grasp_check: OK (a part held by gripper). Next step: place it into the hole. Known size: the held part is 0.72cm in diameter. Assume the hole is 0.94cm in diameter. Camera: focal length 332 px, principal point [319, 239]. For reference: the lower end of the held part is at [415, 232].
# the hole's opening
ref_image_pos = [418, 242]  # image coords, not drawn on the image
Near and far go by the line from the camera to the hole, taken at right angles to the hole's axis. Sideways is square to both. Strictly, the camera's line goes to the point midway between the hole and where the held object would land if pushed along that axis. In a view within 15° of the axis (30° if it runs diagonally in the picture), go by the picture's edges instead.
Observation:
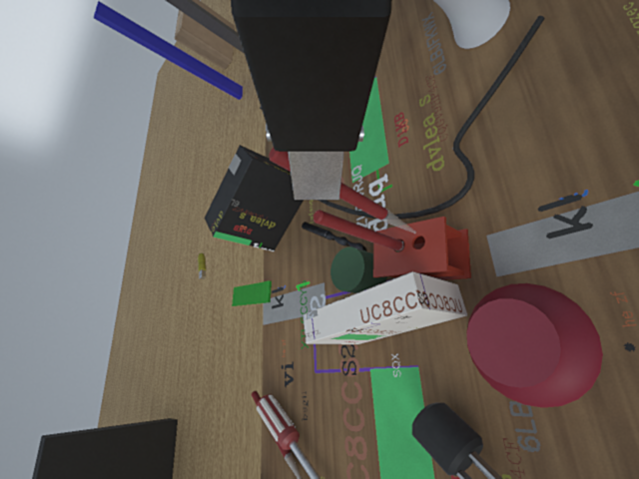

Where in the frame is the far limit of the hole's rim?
[412, 239]

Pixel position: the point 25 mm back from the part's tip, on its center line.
[390, 218]

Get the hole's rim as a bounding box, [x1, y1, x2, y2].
[411, 235, 425, 249]

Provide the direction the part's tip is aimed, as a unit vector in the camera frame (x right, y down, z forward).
[0.73, 0.30, 0.61]

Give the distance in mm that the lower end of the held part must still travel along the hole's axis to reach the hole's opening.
9 mm

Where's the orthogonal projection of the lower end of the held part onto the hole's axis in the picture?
[410, 239]

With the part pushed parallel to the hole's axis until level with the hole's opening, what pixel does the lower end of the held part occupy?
[422, 235]

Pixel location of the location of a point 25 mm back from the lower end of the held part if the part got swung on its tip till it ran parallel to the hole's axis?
[391, 222]

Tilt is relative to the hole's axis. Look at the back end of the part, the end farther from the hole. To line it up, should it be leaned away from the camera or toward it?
Toward it

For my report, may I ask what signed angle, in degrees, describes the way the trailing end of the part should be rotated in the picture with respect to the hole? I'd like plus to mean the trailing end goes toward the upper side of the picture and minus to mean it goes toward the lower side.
-4°

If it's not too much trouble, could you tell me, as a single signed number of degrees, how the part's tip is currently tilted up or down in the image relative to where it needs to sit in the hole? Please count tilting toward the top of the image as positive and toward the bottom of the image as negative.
-4°

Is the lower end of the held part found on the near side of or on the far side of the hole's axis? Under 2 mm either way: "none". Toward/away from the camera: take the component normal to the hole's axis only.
none
